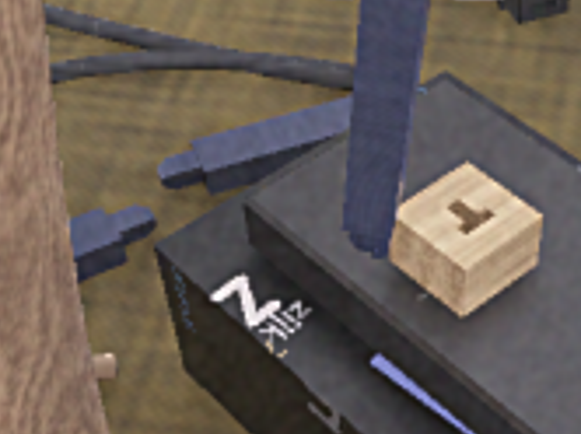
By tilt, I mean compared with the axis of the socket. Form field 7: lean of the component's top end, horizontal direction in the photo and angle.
Right, 5.7°
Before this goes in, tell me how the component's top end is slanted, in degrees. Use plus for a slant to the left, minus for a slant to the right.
-5.7°
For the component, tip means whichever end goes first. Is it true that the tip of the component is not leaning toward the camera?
Yes
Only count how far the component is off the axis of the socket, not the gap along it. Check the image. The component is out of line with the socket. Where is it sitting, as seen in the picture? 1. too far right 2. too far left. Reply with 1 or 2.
2
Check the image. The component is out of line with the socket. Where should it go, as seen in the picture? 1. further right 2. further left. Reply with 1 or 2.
1
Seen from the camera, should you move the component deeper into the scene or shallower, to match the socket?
Deeper
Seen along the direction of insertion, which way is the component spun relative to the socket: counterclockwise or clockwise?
It's spun counterclockwise.
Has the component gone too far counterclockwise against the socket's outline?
Yes
